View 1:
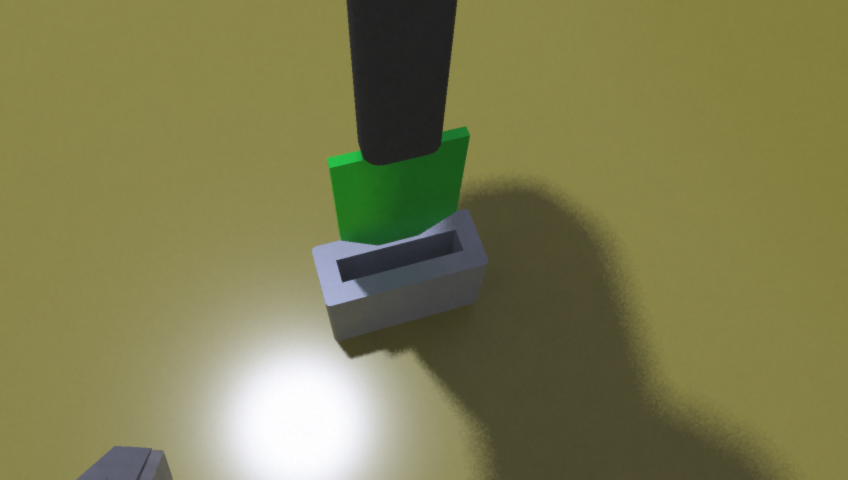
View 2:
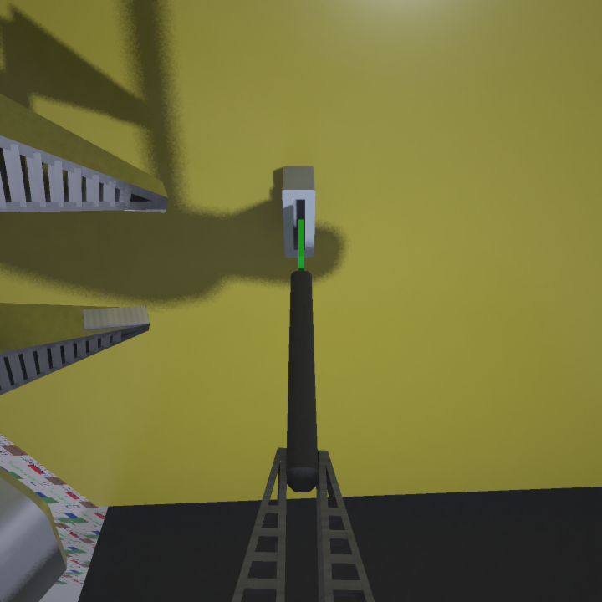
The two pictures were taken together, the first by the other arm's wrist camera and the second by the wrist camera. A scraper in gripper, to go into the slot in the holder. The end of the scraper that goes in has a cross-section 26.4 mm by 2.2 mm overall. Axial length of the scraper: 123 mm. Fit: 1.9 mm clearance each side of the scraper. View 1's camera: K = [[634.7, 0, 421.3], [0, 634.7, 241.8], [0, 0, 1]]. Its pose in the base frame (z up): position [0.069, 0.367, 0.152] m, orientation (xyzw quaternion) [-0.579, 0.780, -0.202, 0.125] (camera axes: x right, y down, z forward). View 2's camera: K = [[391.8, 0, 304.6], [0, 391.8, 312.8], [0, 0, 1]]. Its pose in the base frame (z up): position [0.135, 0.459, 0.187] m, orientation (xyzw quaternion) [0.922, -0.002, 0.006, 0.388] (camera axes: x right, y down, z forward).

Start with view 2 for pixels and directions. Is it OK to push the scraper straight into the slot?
Yes. It's lined up and straight, so guide it straight in.

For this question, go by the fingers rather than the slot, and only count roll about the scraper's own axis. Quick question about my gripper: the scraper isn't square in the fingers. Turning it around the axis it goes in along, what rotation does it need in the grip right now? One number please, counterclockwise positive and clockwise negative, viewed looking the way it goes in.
-8°

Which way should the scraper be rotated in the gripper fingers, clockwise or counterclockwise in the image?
Clockwise

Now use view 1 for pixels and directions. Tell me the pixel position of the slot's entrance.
(400, 255)

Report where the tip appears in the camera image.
(398, 238)

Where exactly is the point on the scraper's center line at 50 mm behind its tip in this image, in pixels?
(400, 95)

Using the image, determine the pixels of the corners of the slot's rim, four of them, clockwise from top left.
(335, 260), (455, 229), (463, 250), (342, 282)

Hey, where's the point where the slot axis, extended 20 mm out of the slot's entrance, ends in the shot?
(401, 214)

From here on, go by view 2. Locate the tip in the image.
(301, 233)

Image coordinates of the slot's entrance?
(299, 225)

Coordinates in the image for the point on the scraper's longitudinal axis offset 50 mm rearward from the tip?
(301, 303)

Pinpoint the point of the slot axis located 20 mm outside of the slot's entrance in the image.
(299, 249)

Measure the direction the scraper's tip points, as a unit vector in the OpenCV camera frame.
[-0.01, -0.72, 0.70]

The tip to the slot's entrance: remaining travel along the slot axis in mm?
7.3 mm

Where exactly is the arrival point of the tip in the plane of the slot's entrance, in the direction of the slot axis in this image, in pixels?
(300, 225)

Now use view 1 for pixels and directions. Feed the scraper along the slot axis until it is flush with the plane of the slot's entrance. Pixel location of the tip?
(397, 252)
